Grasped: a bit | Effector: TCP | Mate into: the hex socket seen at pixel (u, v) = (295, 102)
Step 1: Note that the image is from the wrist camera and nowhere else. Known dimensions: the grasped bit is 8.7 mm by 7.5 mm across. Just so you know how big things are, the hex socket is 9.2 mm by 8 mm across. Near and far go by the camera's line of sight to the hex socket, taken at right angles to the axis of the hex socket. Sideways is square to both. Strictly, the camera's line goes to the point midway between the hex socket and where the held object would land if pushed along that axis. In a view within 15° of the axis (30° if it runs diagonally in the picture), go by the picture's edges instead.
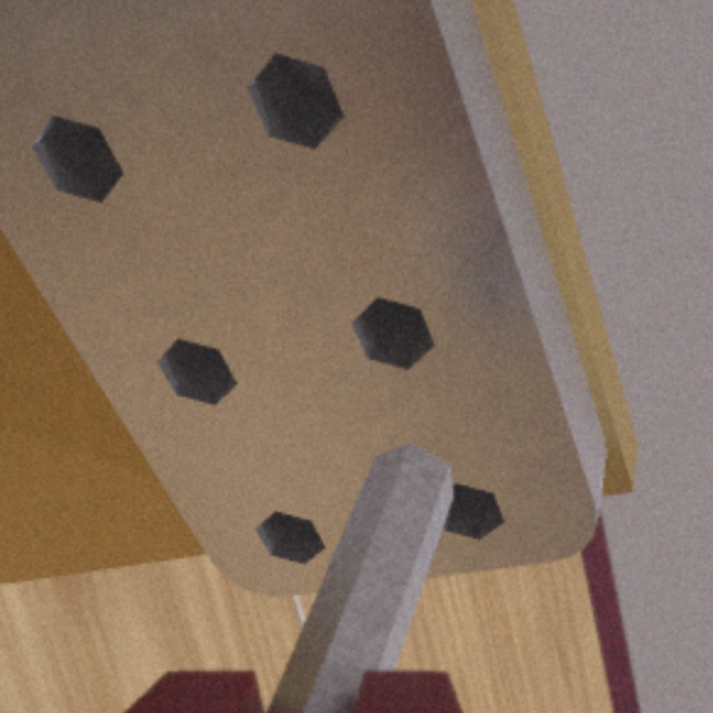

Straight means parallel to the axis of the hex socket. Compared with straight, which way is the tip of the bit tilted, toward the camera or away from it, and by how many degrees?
Toward the camera, 4°
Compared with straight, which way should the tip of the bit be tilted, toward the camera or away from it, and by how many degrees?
Away from the camera, 4°
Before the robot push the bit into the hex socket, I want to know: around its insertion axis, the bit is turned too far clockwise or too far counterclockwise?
Too far clockwise
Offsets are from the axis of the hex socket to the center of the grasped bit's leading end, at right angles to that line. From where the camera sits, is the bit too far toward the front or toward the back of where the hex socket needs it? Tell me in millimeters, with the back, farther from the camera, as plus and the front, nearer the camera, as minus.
+20.2 mm
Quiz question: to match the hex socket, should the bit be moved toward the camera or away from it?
Toward it
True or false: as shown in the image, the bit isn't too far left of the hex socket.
True
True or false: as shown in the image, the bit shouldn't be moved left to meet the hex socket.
False
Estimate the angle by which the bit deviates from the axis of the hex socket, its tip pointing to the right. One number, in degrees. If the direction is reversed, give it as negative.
1
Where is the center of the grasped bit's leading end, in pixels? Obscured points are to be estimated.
(416, 473)
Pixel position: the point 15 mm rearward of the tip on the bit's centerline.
(374, 582)
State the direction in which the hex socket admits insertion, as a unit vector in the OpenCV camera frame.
[0.12, -0.67, 0.73]
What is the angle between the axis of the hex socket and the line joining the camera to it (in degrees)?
28 deg
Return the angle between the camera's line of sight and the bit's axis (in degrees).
45 deg
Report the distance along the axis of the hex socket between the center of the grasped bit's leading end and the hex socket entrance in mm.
17.0 mm
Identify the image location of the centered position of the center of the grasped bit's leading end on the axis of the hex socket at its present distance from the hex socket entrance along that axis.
(238, 180)
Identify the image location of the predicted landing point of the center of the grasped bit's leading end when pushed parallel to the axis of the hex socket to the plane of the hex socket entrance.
(446, 377)
